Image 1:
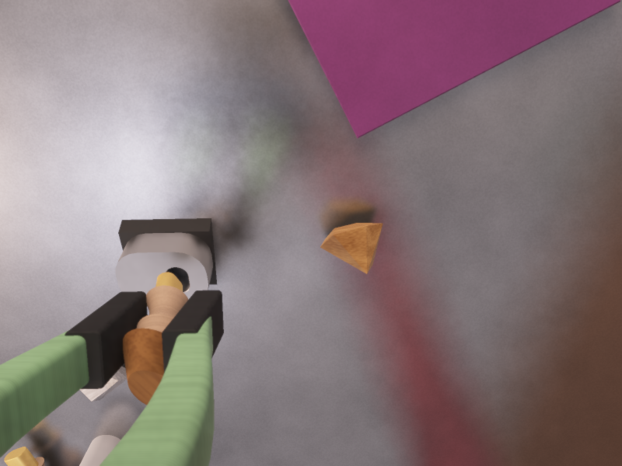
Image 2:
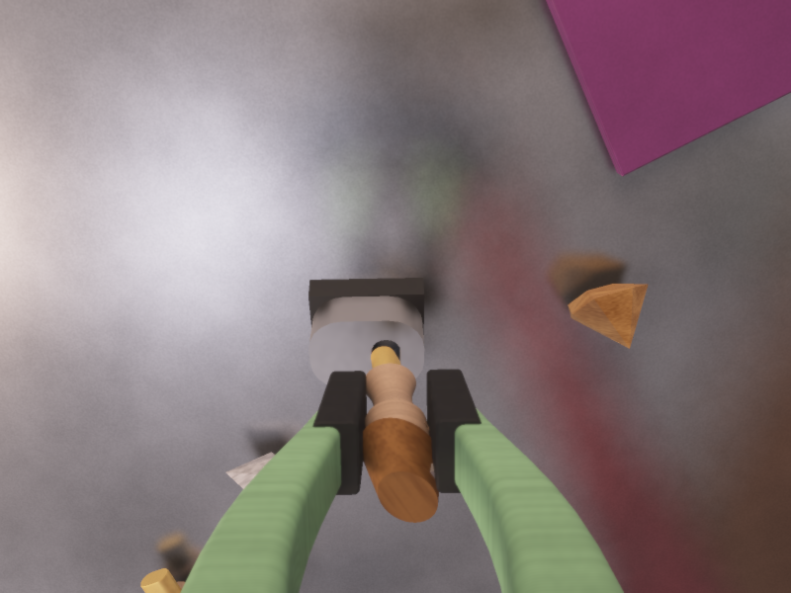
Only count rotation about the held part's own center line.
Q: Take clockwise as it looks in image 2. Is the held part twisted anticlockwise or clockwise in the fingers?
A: Anticlockwise
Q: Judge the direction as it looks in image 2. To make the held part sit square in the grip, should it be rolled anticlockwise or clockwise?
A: Clockwise
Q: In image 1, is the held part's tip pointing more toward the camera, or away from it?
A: Away
